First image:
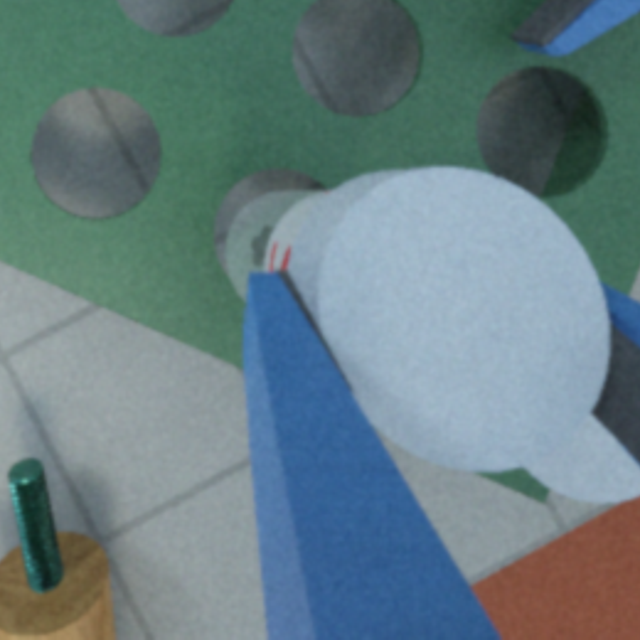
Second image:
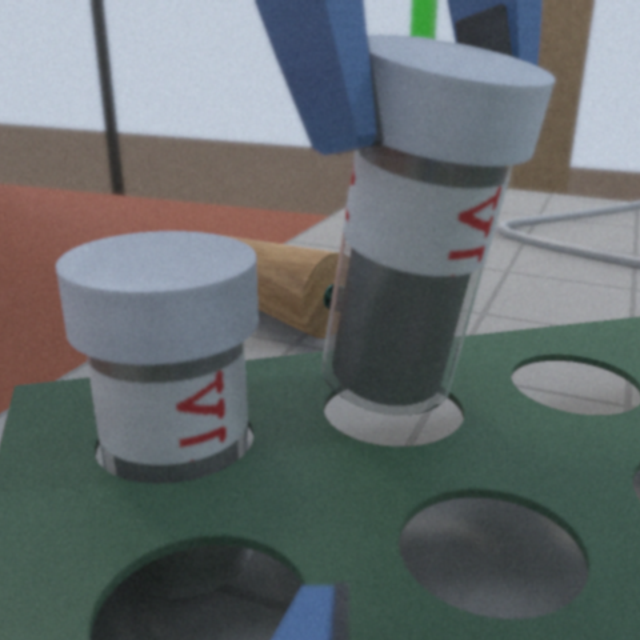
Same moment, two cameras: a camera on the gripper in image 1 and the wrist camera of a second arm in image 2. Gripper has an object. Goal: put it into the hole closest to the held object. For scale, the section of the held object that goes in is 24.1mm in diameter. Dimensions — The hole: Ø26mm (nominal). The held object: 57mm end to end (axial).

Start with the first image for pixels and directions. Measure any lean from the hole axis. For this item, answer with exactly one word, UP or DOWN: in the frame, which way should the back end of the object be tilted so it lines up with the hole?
DOWN

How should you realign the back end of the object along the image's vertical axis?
Tilt it down

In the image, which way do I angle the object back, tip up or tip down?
Tip up

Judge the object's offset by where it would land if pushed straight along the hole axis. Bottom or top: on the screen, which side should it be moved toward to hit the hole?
top
